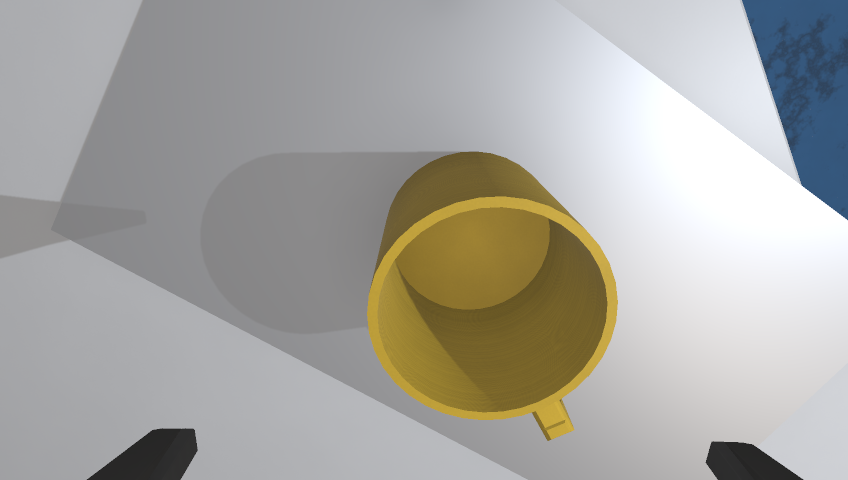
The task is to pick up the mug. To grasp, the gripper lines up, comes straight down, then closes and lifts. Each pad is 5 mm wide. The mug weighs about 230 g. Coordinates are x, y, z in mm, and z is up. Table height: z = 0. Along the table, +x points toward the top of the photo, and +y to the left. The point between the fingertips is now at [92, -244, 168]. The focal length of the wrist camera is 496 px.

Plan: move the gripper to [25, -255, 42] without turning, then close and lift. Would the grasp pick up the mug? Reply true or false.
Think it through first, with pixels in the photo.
Open fingertips: [364, 359] and [553, 364]
Their height above the table: 42 mm
Way in: clear.
The fingers overlap it by 31 mm from their tips.
Width at the pads: 38 mm
Once gripped, the pads press on it head-on.
Weight: about 230 g
Center of mass: [482, 273], 47 mm horizontally from the middle of where it's gripped
The pads can hold that.
Answer: true

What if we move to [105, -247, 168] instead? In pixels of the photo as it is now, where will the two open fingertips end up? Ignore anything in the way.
[207, 368] and [745, 382]

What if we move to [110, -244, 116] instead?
[275, 236] and [611, 245]
